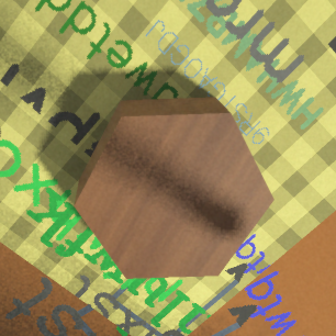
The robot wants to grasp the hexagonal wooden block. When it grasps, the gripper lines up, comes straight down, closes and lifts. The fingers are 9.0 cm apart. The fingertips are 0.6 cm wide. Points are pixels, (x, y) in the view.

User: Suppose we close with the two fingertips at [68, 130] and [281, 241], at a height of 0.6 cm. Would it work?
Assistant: Yes.
